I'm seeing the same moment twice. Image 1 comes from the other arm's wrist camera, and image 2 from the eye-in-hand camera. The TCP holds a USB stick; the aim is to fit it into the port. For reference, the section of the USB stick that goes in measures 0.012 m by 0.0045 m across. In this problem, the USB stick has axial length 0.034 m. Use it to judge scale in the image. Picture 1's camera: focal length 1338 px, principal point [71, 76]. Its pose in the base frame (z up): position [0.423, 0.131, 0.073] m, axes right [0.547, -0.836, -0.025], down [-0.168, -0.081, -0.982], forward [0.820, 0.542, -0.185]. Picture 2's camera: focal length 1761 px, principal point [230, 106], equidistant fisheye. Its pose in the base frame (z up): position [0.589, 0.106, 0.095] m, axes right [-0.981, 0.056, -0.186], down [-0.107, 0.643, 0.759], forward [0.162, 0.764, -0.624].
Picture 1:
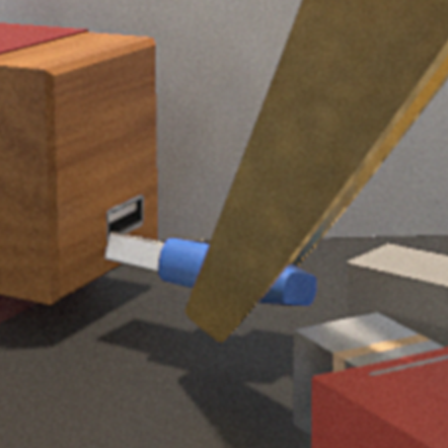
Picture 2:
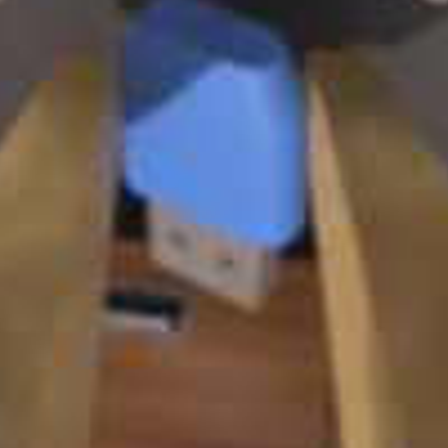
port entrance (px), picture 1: [125, 217]
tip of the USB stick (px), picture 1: [125, 248]
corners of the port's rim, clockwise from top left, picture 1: [107, 213], [141, 197], [142, 221], [108, 238]
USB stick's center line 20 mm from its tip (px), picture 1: [223, 271]
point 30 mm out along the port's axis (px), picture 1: [274, 241]
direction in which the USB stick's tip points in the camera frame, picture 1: [-0.81, -0.12, 0.58]
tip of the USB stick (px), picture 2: [214, 270]
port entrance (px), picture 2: [123, 308]
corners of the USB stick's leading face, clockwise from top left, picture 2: [175, 229], [278, 279], [255, 312], [151, 260]
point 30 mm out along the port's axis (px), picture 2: [88, 120]
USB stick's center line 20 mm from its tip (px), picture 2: [213, 139]
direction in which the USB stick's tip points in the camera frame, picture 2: [0.00, 0.66, 0.75]
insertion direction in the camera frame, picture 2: [0.06, 0.64, 0.76]
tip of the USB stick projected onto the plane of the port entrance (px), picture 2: [217, 300]
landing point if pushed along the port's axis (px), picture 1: [99, 243]
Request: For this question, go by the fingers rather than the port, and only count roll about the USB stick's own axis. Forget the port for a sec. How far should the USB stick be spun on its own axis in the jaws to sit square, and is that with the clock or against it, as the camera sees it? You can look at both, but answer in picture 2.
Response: 32 degrees against the clock
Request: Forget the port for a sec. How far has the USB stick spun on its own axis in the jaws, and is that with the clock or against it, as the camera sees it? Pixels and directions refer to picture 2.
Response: 32 degrees with the clock
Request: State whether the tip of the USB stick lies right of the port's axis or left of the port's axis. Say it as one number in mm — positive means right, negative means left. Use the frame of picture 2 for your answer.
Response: +9.5
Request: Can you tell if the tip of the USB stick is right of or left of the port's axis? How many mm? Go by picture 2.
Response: 9.5 mm right
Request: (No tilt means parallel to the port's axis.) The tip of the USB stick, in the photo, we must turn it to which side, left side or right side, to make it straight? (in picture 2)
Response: right
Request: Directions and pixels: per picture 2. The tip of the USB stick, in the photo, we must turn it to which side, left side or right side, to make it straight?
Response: right
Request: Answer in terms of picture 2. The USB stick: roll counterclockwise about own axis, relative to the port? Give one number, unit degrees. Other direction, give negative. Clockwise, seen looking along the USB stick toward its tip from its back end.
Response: -20
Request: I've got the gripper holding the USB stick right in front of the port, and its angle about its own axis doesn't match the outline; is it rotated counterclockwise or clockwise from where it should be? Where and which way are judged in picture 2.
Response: It's rotated 20° clockwise from where it should be.
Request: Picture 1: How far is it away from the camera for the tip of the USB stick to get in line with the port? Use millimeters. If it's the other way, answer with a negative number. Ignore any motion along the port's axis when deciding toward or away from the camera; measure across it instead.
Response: +7.9
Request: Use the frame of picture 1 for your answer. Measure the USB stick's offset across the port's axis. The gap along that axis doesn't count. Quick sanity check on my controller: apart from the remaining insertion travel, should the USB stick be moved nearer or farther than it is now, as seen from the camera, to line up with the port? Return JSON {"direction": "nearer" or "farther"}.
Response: {"direction": "farther"}
